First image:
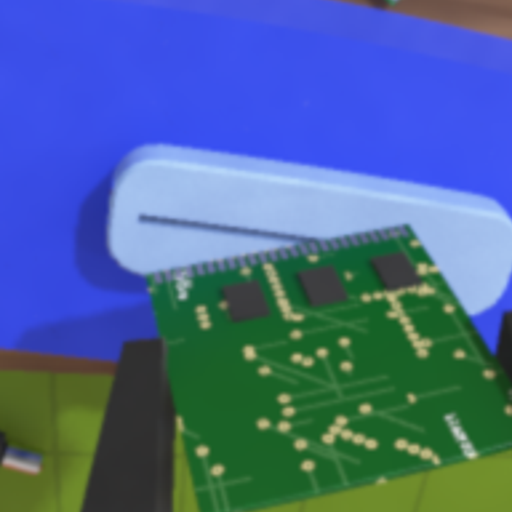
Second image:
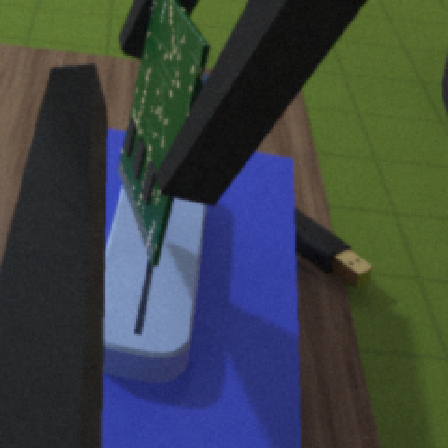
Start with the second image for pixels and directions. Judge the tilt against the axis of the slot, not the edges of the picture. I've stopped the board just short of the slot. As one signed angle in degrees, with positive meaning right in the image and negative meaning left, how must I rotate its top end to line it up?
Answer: -4°

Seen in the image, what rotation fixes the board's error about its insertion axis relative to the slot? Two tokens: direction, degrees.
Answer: clockwise 17

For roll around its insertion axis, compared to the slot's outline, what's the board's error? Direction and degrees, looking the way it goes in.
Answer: Counterclockwise 17°

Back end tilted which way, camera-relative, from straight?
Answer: Away from the camera.

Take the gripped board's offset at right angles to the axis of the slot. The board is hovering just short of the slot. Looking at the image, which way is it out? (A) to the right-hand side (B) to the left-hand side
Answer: B
